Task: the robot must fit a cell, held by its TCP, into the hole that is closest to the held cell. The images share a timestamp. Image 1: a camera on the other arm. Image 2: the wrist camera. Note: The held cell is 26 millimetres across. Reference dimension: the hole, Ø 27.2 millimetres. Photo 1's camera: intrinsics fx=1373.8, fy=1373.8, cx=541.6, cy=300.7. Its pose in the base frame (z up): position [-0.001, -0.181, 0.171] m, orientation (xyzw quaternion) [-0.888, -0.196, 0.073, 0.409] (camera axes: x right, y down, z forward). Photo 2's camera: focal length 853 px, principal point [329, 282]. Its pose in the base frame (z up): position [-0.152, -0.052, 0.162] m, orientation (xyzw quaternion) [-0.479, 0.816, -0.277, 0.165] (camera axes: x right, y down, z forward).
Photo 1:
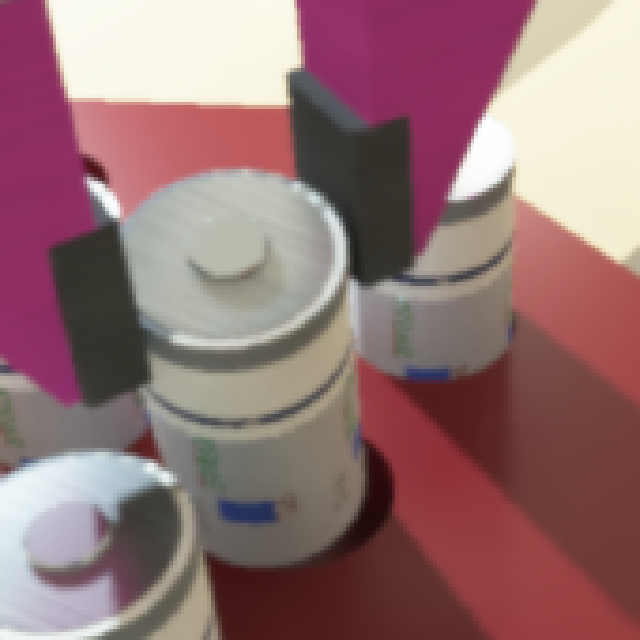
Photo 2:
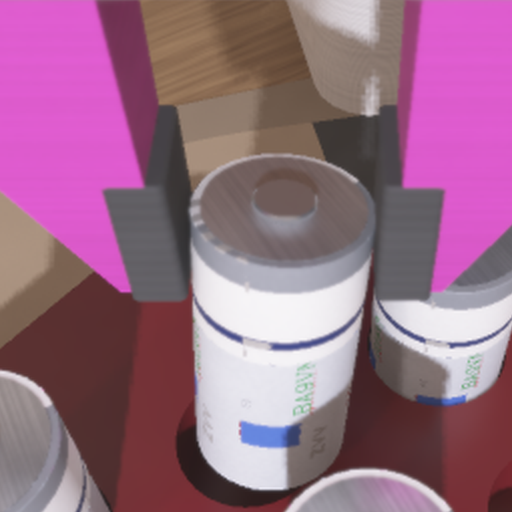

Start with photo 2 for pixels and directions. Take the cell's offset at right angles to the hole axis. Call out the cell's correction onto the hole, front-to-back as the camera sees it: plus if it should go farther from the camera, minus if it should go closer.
+1.3 mm
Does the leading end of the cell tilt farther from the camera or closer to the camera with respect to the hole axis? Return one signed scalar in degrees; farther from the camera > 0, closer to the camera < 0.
-9
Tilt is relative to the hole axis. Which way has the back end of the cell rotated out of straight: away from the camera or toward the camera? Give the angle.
Away from the camera, 9°
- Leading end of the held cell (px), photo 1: [270, 483]
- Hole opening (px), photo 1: [300, 493]
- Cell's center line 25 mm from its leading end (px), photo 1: [252, 381]
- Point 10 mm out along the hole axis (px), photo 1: [294, 444]
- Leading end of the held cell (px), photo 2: [270, 428]
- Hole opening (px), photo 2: [250, 436]
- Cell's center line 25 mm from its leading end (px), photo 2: [276, 331]
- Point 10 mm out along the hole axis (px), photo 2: [246, 409]
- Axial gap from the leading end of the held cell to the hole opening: 4.0 mm
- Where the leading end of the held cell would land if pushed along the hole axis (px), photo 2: [271, 439]
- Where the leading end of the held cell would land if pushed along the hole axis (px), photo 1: [273, 502]
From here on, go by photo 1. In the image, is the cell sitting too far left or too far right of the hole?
Left
